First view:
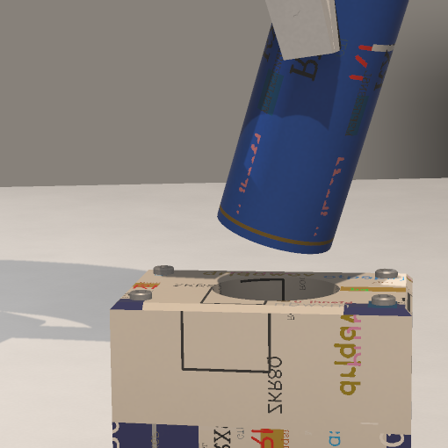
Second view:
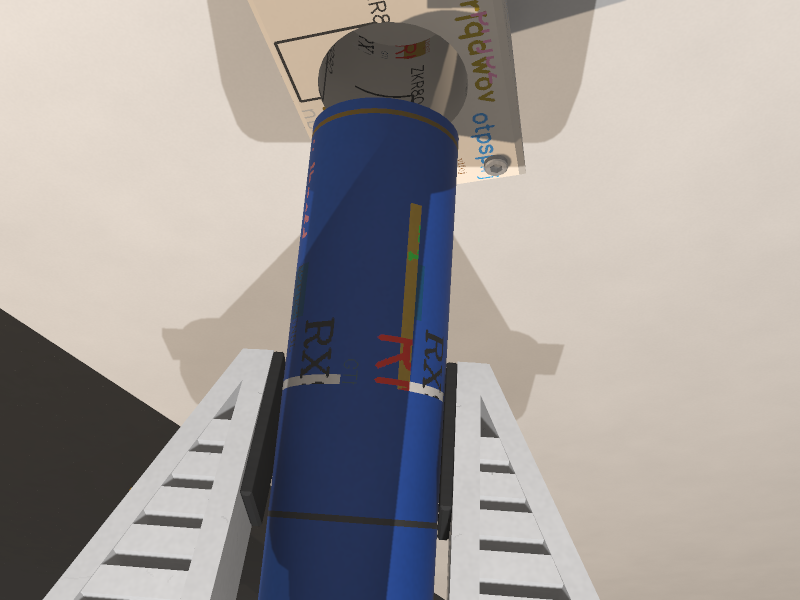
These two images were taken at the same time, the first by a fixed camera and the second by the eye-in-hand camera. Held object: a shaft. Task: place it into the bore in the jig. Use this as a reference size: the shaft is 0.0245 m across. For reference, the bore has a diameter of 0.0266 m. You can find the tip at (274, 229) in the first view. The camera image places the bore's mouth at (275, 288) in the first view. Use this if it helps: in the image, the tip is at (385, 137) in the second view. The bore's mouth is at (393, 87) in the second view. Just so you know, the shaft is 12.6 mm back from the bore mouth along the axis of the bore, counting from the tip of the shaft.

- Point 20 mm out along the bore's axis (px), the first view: (275, 194)
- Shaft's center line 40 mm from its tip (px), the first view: (329, 46)
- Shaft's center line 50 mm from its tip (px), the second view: (360, 437)
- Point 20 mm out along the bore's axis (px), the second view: (390, 169)
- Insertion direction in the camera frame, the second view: [0.02, -0.82, 0.57]
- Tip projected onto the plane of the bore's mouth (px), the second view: (387, 87)
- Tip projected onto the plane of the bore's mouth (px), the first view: (274, 289)
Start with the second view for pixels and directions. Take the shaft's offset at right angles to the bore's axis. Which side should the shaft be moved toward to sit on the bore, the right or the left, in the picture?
right
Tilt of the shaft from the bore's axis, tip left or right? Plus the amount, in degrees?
Right, 3 degrees
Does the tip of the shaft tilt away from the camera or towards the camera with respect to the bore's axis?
Towards
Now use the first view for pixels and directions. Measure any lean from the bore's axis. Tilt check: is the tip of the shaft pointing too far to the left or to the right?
left
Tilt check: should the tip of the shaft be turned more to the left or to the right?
right
